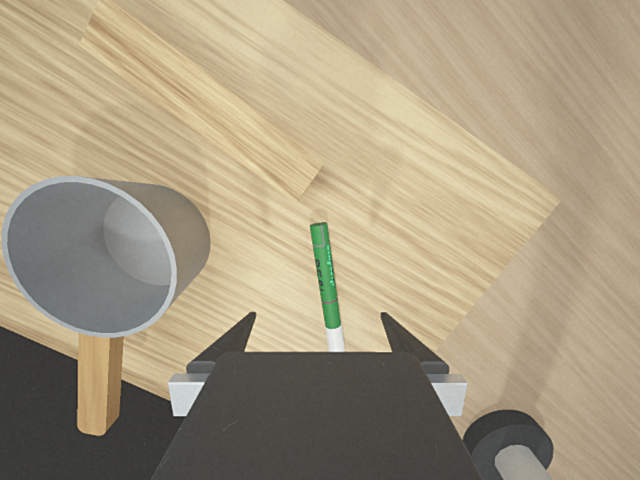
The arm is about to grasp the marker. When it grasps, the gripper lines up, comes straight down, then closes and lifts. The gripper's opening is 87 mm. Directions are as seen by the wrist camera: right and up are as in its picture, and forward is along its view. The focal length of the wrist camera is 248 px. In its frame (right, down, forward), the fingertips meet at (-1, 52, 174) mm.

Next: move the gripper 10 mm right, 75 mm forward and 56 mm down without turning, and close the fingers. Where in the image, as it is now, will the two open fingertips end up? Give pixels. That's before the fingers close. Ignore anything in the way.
(285, 347) and (372, 347)

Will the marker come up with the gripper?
Yes
